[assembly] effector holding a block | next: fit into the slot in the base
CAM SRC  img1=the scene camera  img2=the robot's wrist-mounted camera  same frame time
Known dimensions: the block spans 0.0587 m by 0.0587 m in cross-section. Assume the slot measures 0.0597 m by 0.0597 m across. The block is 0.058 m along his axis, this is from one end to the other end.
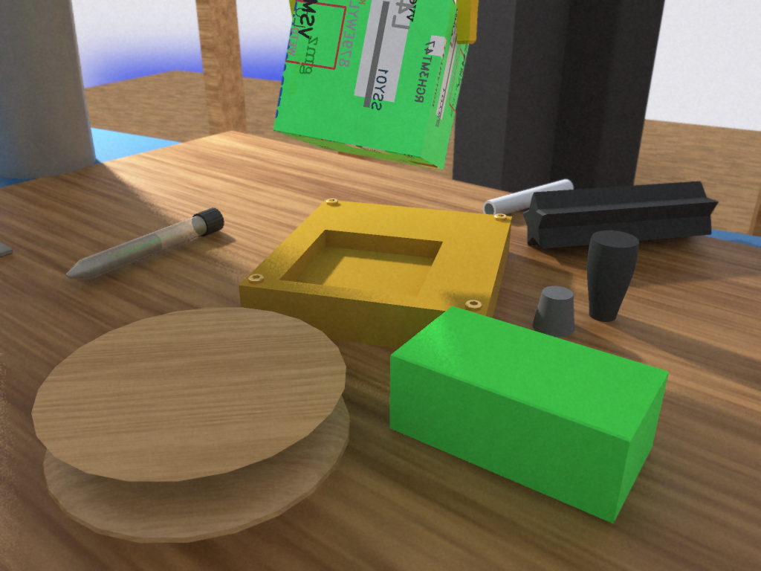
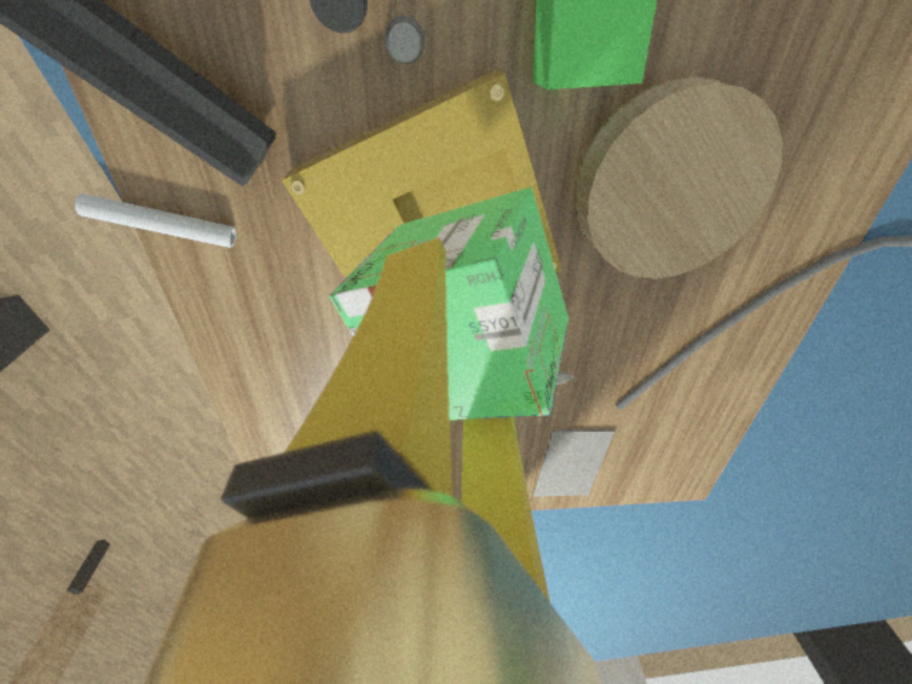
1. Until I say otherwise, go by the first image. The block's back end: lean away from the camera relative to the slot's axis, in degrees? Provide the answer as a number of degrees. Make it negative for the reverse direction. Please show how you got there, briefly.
If it were straight, the block would be seen about 75° from end-on
It's seen about 93° from end-on
Its back end leans 93 - 75 = 18° away from the camera, so its leading end points toward the camera
Answer: 18
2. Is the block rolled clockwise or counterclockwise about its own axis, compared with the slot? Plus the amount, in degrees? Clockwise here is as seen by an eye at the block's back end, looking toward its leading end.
clockwise, 1°
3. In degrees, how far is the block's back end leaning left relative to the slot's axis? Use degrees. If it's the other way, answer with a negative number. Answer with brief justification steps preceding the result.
Leading end at x=364, y=152
50 mm back along its center line: x=387, y=30
If it were straight, that would be at x=363, y=24
The difference has a component of 25.0 px right
At about 2.52 px/mm, that's 25.0 / 2.52 = 9.9 mm
Its back end leans asin(9.9 / 50) = 11° that way, so its leading end points left
Answer: -11
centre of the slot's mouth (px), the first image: x=366, y=259
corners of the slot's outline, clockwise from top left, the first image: x=325, y=229, x=443, y=241, x=417, y=296, x=279, y=279
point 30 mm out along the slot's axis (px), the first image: x=365, y=196
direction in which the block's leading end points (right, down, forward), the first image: [-0.19, 0.97, 0.13]
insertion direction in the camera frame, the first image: [0.00, 0.90, 0.44]
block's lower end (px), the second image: x=484, y=271
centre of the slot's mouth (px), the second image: x=469, y=228
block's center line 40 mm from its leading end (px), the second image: x=456, y=325
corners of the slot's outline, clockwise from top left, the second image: x=391, y=199, x=505, y=148, x=539, y=255, x=440, y=294
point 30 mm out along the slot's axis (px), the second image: x=476, y=253
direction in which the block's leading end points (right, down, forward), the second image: [0.30, -0.60, 0.74]
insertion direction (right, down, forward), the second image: [-0.07, -0.59, 0.80]
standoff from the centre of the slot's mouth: 49.6 mm
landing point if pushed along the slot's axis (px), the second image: x=472, y=227
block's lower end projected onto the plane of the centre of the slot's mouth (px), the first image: x=365, y=260
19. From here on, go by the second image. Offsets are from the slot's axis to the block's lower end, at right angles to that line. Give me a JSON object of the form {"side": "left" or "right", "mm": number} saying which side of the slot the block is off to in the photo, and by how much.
{"side": "right", "mm": 1.4}
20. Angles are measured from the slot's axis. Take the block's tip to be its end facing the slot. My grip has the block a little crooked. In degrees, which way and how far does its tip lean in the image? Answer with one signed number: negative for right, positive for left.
-21°
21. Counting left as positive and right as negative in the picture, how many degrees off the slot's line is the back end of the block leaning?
21°
